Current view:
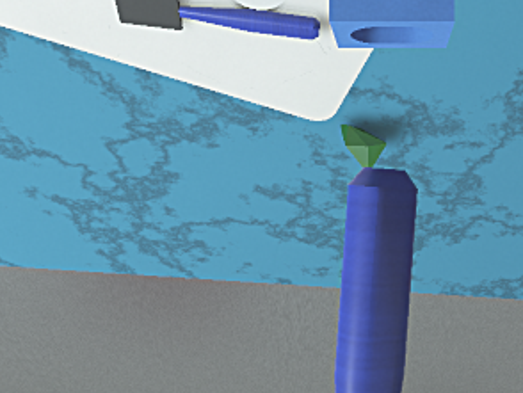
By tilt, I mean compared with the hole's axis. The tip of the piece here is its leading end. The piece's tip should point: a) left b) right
a
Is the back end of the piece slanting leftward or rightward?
It slants leftward.
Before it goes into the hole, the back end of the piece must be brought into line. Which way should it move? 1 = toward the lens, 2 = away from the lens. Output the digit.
1
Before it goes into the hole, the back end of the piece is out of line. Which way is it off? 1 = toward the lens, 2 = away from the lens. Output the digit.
2
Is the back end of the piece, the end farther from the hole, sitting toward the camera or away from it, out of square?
Away from it
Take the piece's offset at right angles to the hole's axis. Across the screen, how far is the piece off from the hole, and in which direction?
2 mm to the left
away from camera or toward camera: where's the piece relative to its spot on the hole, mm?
away from camera, 2 mm
